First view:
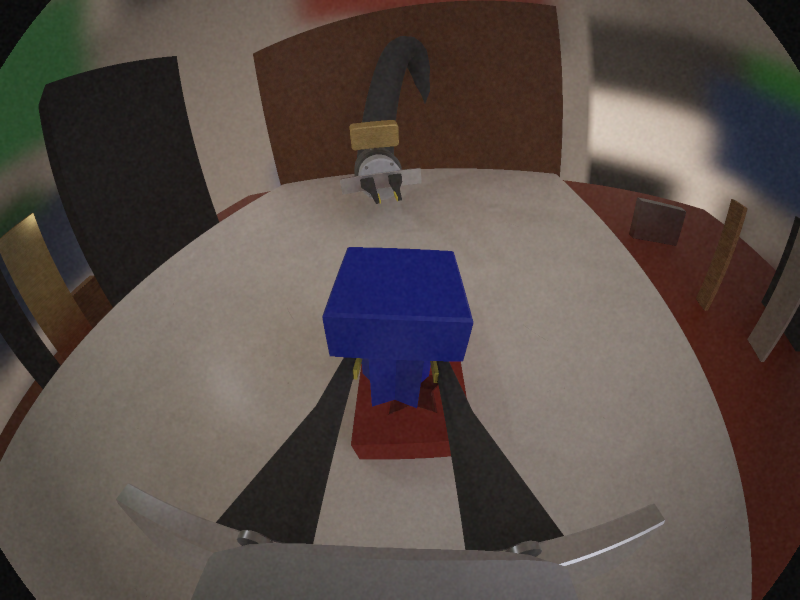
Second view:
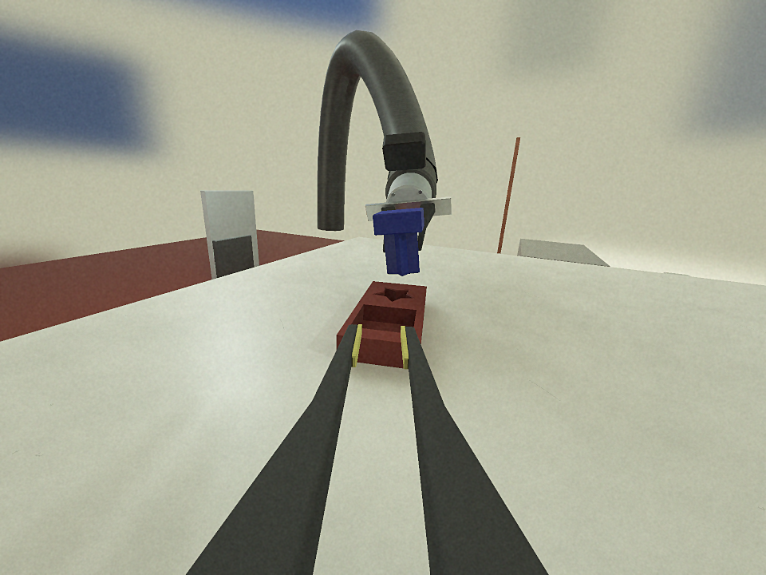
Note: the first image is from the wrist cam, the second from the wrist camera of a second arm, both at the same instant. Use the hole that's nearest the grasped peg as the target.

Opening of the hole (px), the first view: (411, 386)
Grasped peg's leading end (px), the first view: (395, 384)
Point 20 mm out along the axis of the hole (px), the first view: (408, 364)
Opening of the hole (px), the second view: (394, 293)
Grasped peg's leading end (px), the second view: (403, 272)
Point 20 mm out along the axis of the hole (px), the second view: (396, 275)
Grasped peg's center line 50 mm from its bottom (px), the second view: (400, 224)
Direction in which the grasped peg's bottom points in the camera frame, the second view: [0.09, 0.95, 0.29]
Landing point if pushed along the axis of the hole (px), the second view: (402, 290)
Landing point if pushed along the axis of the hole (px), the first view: (399, 405)

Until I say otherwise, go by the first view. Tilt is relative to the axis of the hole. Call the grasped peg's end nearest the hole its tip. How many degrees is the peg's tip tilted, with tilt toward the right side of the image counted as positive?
-8.2°

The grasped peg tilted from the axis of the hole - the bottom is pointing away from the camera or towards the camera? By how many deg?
Away, 1.1 degrees

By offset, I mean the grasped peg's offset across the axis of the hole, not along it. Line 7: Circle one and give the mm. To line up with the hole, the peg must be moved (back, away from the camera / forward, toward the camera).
Back, away from the camera, 12 mm

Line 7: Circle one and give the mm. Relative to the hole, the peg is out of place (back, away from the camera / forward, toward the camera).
Forward, toward the camera, 12 mm
